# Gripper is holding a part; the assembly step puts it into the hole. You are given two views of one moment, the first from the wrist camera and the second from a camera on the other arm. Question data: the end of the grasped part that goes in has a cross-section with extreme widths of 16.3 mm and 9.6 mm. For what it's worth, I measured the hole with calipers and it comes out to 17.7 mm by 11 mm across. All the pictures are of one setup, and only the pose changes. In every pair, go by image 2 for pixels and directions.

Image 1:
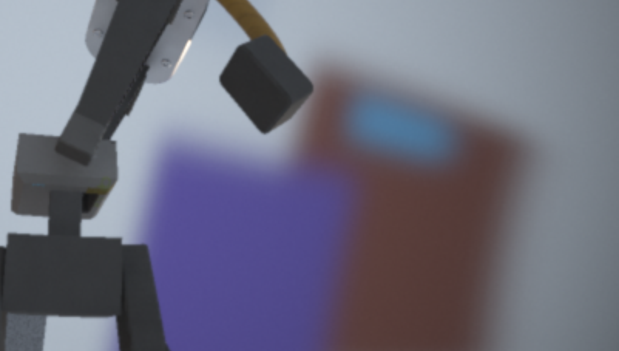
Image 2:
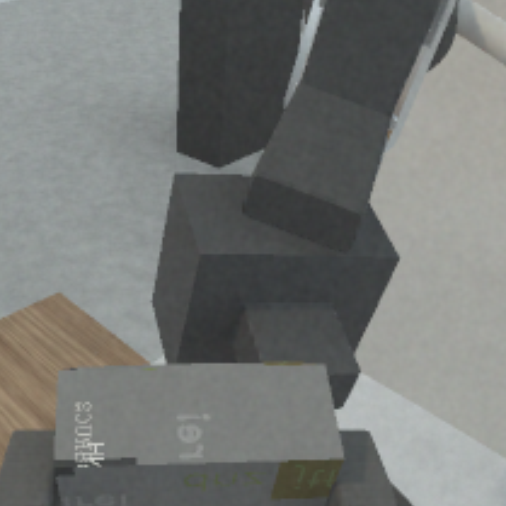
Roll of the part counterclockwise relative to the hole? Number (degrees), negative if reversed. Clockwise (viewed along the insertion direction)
7

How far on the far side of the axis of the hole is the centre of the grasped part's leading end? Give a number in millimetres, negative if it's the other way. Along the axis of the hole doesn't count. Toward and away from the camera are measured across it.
10.8

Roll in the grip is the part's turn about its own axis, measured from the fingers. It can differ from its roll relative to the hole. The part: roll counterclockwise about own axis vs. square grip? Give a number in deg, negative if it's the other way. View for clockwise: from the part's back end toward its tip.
0

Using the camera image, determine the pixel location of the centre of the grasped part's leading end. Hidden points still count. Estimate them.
(307, 393)

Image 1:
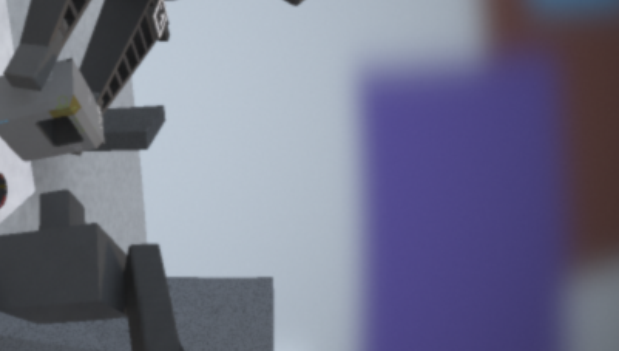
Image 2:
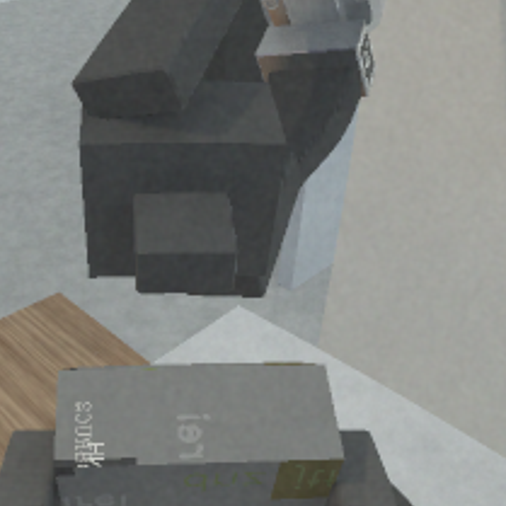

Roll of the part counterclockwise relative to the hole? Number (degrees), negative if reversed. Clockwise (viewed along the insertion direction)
0

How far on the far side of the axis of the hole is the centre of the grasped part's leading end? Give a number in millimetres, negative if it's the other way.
-0.4

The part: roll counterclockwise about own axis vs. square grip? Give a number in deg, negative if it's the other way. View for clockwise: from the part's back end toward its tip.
22

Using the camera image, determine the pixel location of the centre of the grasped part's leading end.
(186, 273)

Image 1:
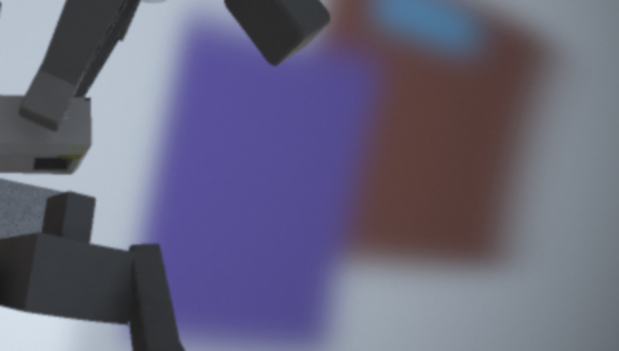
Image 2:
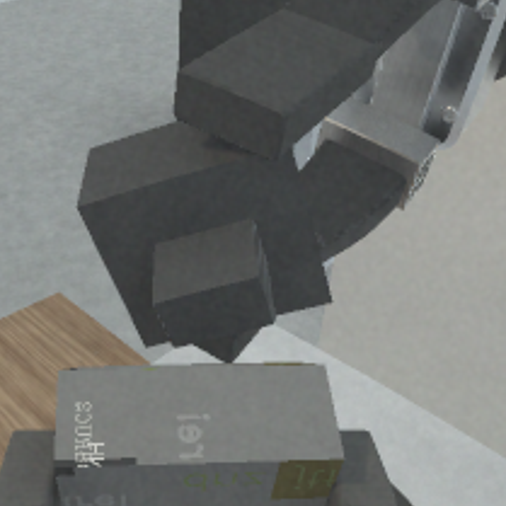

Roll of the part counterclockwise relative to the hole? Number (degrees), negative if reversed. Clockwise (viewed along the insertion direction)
-20

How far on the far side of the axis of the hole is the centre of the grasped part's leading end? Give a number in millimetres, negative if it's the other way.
-5.4

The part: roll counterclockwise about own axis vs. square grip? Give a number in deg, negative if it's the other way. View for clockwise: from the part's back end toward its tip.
-24

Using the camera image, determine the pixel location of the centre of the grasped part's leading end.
(215, 313)

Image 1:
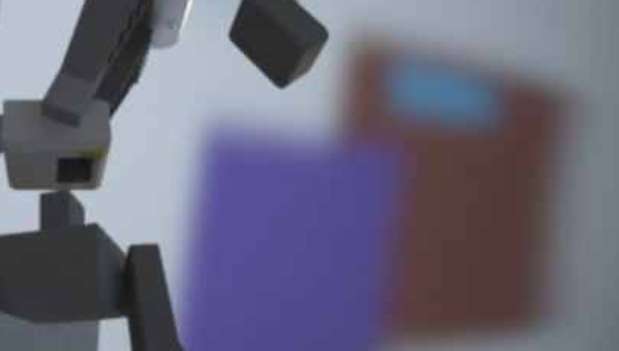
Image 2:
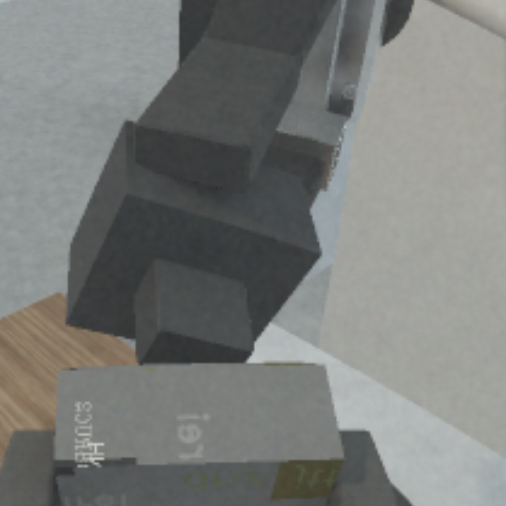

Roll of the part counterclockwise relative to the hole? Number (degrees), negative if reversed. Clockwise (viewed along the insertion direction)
22

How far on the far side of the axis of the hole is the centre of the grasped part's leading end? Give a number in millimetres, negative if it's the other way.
4.2

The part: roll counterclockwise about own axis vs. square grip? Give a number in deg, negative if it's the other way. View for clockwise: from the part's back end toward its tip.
22

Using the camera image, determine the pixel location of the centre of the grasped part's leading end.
(195, 359)

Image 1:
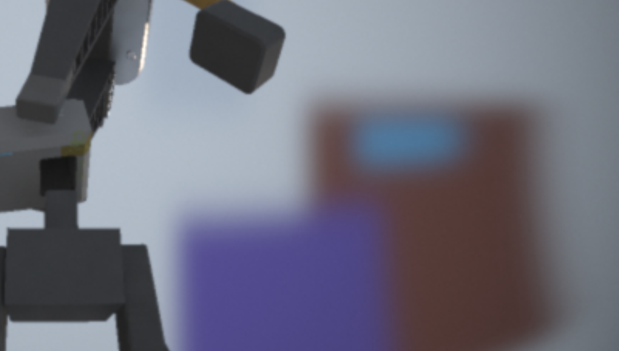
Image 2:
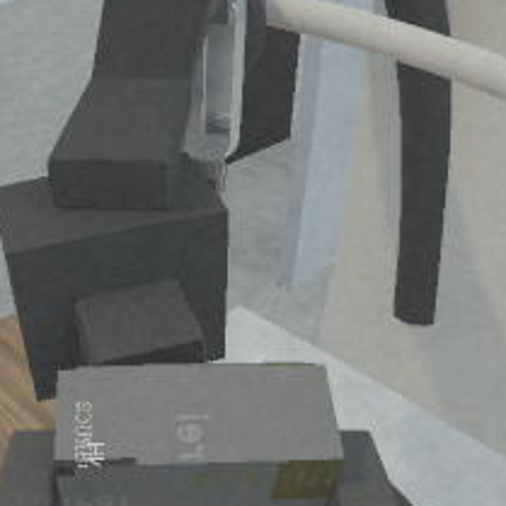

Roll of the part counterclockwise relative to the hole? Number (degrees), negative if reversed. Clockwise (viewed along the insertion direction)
-1

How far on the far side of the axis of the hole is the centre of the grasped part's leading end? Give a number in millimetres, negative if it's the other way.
-0.4

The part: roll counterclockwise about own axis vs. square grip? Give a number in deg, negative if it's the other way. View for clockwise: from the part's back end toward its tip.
-1

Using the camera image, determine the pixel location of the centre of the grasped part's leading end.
(152, 373)

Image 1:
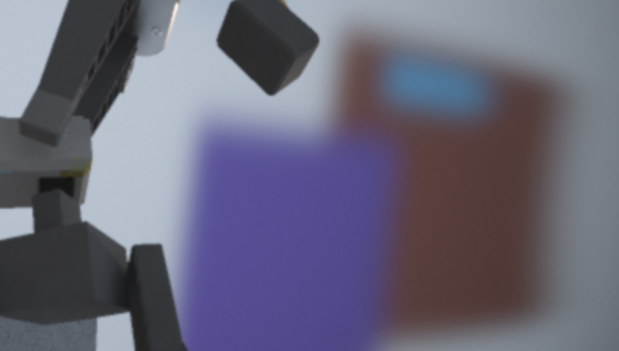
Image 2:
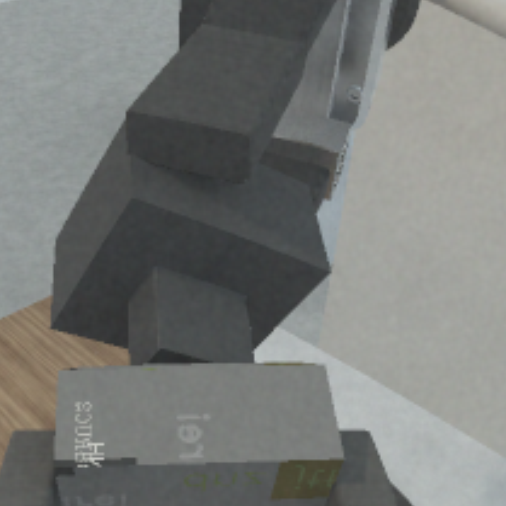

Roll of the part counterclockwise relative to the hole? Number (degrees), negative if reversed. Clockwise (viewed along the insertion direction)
27

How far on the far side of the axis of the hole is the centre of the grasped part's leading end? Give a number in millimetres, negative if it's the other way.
-0.1

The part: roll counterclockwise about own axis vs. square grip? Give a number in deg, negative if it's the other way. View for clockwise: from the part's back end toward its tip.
27

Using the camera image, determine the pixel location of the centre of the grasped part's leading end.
(193, 378)
